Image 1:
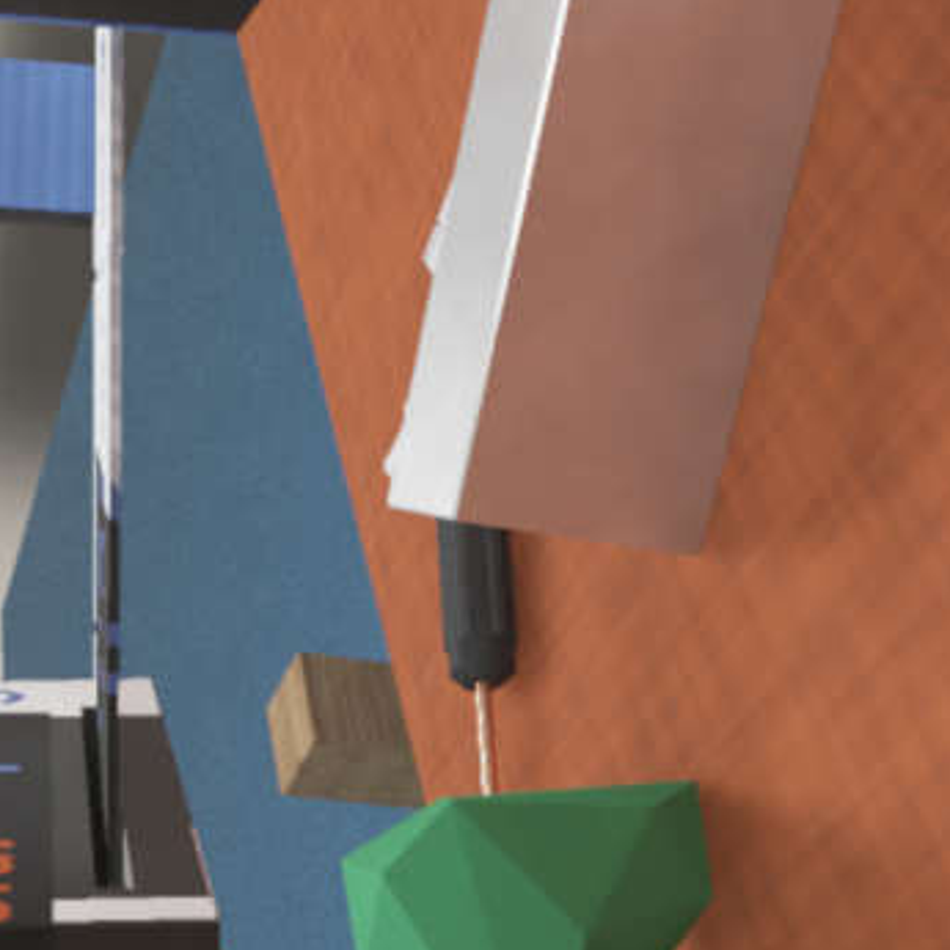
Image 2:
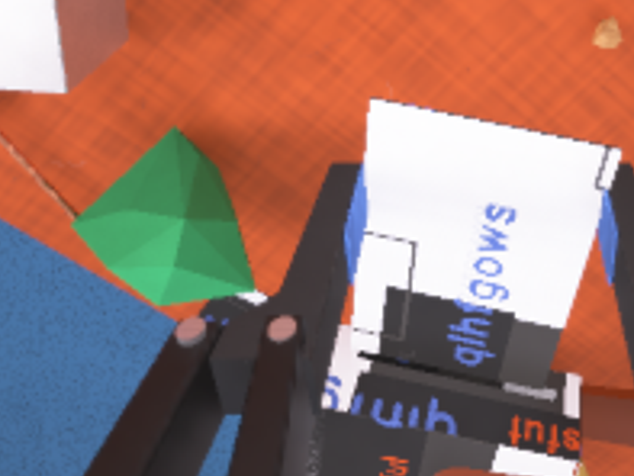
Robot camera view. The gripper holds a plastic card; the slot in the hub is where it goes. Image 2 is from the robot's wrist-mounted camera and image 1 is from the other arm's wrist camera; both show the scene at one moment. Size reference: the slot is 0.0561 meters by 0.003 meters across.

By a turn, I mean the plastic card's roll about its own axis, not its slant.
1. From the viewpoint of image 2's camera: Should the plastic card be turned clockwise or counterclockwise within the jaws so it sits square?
Counterclockwise
